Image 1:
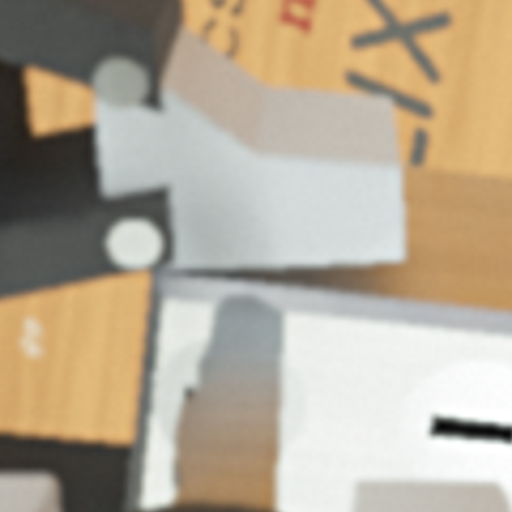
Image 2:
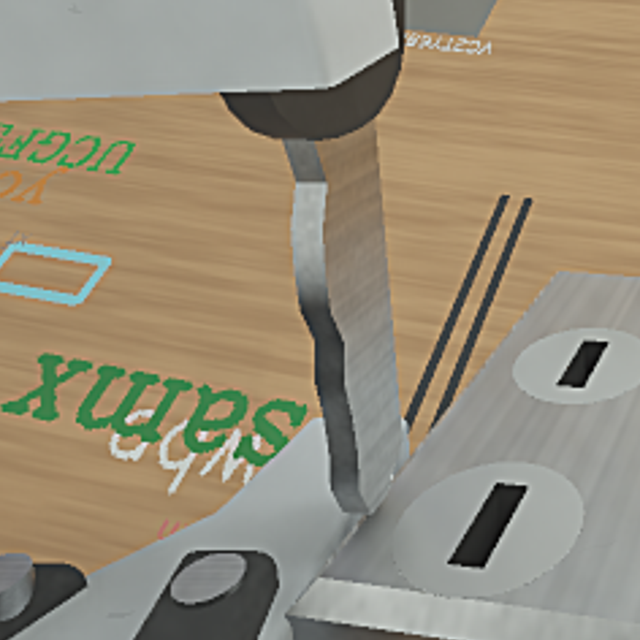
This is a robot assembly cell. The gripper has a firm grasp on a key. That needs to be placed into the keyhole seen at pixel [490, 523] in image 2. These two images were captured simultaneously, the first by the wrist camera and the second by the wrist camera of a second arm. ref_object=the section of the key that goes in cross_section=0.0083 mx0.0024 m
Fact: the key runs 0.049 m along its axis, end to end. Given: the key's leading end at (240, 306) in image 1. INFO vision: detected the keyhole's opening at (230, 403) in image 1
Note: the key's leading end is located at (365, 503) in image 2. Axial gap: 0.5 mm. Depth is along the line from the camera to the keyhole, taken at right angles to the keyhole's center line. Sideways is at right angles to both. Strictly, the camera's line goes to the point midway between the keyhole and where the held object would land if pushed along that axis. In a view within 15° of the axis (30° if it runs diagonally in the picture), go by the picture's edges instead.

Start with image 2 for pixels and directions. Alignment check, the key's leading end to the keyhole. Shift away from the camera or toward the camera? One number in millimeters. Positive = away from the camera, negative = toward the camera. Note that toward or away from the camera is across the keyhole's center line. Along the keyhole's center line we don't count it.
-5.2

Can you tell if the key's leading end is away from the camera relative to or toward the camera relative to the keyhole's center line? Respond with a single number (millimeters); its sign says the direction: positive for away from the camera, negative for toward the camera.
5.2

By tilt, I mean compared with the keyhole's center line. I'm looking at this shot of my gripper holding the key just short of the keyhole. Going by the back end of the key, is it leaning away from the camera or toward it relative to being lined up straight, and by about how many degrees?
Away from the camera, 2°

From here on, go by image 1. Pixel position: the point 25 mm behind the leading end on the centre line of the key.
(221, 476)

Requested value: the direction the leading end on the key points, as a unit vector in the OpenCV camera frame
[-0.06, -0.24, 0.97]

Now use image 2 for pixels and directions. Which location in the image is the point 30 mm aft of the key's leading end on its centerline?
(330, 135)

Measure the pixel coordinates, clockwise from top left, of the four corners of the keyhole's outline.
(496, 483), (529, 486), (483, 569), (446, 564)

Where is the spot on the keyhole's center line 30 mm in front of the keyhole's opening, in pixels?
(462, 152)

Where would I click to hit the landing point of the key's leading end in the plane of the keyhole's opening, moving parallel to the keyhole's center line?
(366, 508)

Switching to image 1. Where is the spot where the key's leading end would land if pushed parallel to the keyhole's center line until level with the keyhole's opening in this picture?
(240, 303)

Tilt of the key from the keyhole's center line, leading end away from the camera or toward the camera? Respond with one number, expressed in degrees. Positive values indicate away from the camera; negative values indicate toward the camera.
1
